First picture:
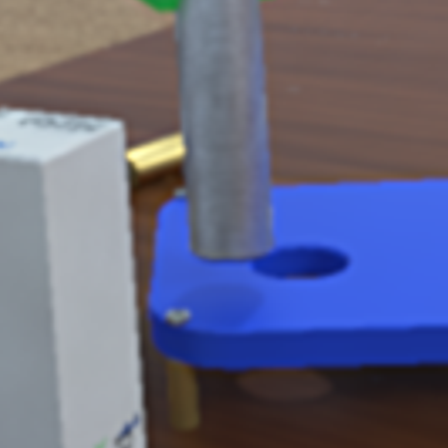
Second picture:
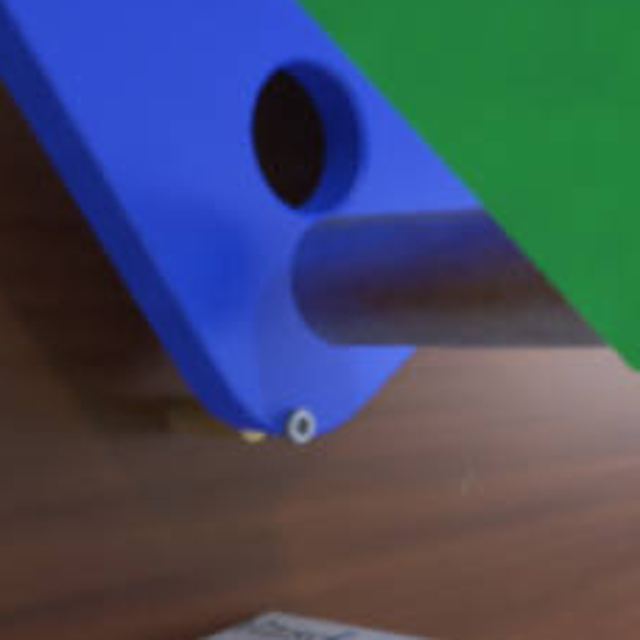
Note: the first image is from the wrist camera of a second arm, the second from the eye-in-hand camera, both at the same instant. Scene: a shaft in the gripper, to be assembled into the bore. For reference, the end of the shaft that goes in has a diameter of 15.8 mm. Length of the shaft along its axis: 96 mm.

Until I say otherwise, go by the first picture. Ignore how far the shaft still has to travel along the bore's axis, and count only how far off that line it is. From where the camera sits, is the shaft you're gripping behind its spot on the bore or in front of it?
In front
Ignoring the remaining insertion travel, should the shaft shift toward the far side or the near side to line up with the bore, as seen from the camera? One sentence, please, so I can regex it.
It should shift toward the far side.
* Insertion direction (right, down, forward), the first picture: [0.07, 0.99, 0.14]
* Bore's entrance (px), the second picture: [313, 139]
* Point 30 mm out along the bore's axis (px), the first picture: [291, 111]
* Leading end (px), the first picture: [232, 252]
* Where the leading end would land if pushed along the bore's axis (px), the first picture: [234, 287]
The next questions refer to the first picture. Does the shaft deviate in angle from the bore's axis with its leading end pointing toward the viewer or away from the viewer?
Toward
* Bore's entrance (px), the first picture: [299, 261]
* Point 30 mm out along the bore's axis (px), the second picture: [511, 135]
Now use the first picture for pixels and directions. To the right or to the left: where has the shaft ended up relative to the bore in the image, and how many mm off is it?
To the left, 12.6 mm
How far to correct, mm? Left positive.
-12.6 mm
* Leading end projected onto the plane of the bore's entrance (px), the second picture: [293, 280]
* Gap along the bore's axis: 6.8 mm
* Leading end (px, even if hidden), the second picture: [335, 281]
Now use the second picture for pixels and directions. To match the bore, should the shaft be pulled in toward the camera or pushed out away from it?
Pushed out
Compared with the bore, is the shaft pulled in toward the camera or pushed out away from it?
Pulled in
